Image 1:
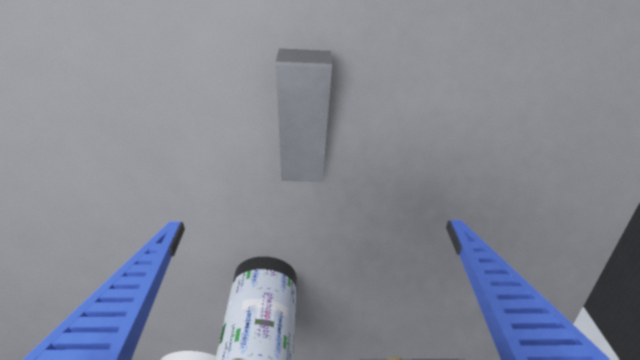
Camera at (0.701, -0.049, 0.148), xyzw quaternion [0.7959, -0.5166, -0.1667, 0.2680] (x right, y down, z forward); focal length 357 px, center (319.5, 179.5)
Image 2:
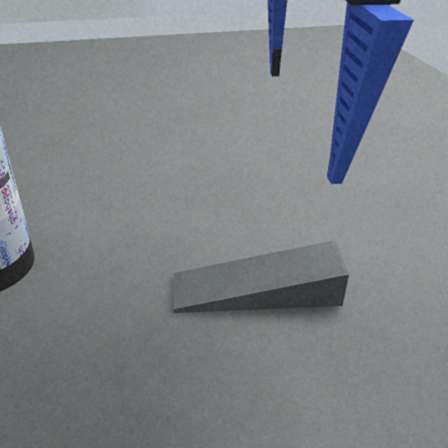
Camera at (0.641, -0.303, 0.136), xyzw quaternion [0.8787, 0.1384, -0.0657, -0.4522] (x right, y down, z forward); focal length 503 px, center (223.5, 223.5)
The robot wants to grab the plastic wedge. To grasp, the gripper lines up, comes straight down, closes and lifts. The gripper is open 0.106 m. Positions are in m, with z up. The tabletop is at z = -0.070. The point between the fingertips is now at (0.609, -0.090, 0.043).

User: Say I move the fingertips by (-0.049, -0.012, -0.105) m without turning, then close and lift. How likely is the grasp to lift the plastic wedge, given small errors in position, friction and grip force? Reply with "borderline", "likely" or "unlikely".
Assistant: unlikely

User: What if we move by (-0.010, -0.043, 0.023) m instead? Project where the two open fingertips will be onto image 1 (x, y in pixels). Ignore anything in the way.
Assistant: (272, 315) and (537, 313)

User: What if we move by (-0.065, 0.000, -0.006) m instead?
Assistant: (161, 301) and (367, 299)

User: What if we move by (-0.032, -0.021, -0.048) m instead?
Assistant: (234, 214) and (418, 214)

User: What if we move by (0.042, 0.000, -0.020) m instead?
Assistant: (221, 116) and (496, 116)

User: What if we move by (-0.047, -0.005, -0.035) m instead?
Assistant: (194, 239) and (384, 238)

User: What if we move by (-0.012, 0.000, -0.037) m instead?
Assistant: (200, 190) and (410, 189)

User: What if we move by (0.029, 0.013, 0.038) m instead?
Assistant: (114, 239) and (514, 237)
